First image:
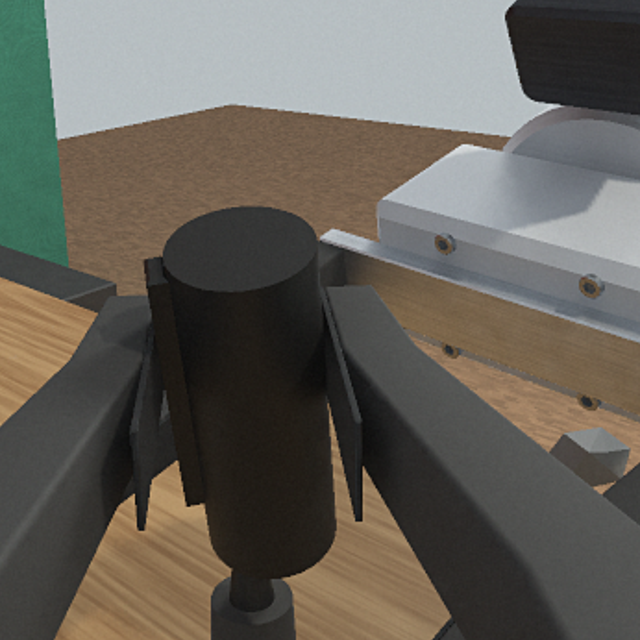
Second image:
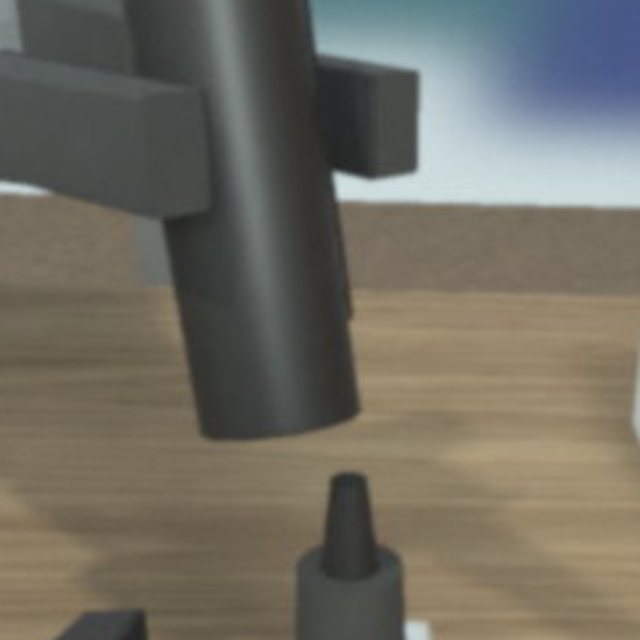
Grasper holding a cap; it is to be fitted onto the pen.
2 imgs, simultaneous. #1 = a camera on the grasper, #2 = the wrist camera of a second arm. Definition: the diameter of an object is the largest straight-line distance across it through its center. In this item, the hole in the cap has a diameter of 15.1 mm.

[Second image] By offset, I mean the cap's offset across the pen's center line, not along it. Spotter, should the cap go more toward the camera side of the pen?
Yes
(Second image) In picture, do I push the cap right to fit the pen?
Yes
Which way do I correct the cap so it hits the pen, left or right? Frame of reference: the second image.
right
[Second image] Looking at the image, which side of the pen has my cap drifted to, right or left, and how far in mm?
Left, 7.0 mm
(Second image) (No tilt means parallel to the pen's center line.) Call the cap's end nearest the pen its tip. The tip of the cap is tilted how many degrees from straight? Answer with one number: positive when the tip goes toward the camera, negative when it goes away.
+14°
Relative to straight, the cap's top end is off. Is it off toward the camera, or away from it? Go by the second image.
away
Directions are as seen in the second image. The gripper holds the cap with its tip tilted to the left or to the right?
The tip is tilted to the right.
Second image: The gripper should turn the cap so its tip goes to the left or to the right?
So the tip goes to the left.
